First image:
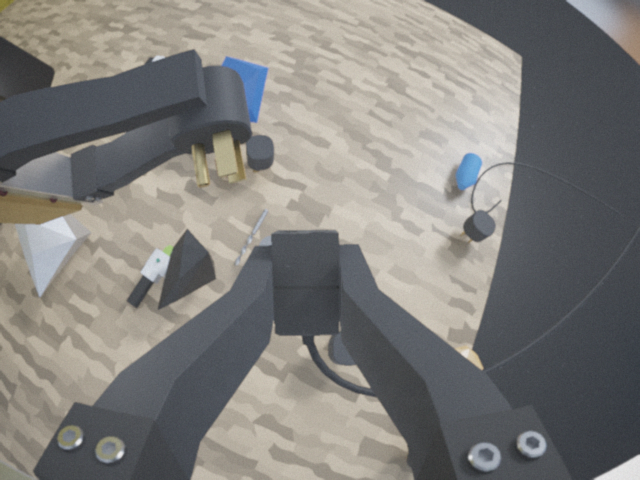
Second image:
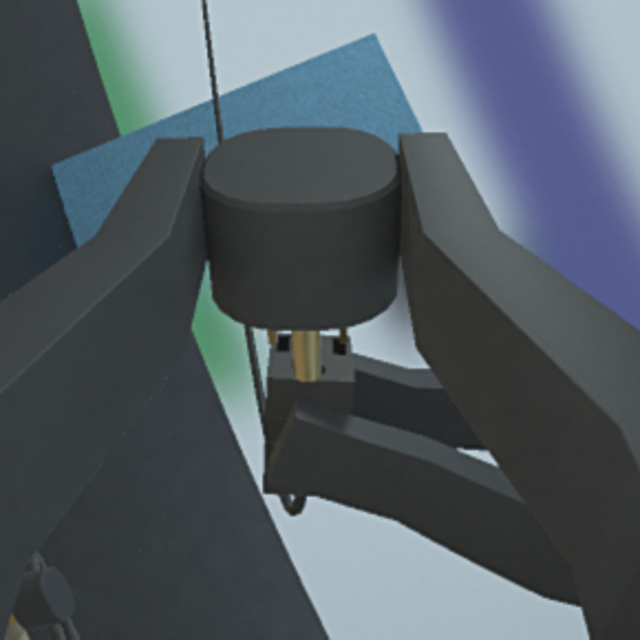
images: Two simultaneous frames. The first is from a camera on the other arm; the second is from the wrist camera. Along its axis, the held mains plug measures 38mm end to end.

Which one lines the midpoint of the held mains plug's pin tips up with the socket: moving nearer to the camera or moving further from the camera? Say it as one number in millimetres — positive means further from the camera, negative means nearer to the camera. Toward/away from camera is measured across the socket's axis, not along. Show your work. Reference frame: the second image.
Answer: The second image: tip at (307,352), socket at (310,355)
The first image: tip at (219,182), socket at (306,231)
Let g be the gap along the axis, d the offset away from the second image's camera, and s the offset to the right in the second image
s ≈ -0.6 mm
In the second image it looks 0.5 mm out along the axis: 0.87 g + 0.49 d = 0.5
In the first image it looks -29.6 mm across the axis (right is positive): 1.0 d - 0.06 s = -29.6
Solving: g = 17.3 mm, d = -29.6 mm
So: +29.6
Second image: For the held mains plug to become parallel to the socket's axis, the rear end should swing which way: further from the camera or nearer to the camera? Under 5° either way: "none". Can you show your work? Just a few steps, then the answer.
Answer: If it were straight, the held mains plug would be seen about 61° from end-on
It's seen about 50° from end-on
Its rear end leans 61 - 50 = 11° nearer to the camera, so its tip points further from the camera
So: Further
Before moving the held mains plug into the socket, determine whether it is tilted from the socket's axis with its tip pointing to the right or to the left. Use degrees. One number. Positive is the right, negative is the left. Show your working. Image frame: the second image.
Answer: Tip at (307,352)
30 mm back along its center line: (302,205)
If it were straight, that would be at (317,191)
The difference has a component of 14.3 px to the left
At about 6.28 px/mm, that's 14.3 / 6.28 = 2.3 mm
Its rear end leans asin(2.3 / 30) = 4° that way, so its tip points to the right
So: +4
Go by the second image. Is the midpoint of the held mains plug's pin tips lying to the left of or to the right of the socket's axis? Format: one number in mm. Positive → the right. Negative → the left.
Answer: -0.6
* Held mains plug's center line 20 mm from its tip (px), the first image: (211,129)
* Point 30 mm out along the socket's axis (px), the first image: (304,142)
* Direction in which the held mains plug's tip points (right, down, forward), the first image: [0.21, 0.98, -0.01]
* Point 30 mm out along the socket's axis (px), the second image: (318,230)
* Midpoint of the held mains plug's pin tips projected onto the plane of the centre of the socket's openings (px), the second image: (303,431)
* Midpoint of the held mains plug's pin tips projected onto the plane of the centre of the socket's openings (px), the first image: (220,232)
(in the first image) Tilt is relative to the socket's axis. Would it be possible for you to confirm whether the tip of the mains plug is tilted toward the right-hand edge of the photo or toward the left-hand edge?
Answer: It is tilted toward the right-hand edge.
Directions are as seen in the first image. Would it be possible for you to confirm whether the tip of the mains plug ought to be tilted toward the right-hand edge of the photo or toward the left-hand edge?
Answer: It ought to be tilted toward the left-hand edge.
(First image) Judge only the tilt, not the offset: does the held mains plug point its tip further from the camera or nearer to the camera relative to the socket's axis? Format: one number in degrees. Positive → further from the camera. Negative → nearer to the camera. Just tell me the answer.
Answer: -6
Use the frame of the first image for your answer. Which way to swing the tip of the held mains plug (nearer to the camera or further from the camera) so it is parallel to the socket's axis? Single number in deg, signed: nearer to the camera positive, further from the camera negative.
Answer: -6
